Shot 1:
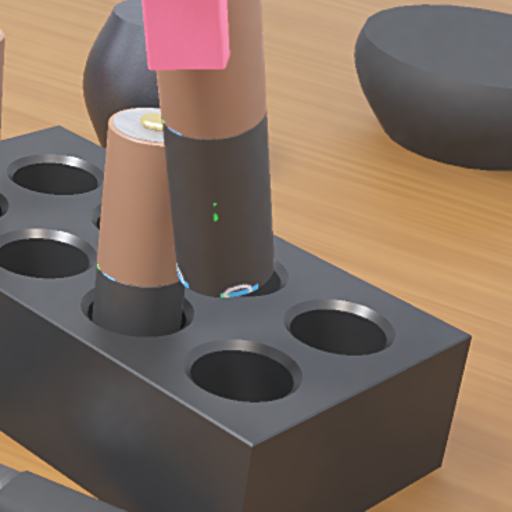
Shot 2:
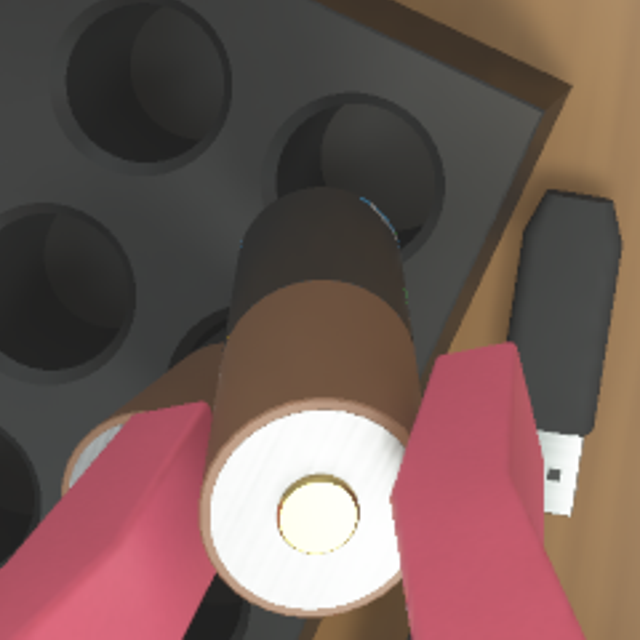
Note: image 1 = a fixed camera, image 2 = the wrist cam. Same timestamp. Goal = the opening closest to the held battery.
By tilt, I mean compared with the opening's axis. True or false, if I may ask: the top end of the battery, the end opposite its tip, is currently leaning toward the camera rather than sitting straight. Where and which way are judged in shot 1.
True
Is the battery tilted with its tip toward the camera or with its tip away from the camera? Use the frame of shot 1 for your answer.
It's tilted 12° with its tip away from the camera.
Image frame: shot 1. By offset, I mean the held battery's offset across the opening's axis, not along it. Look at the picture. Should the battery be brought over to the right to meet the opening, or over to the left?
right
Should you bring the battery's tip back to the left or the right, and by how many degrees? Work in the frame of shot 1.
The left, 9°
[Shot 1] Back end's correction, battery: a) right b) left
a
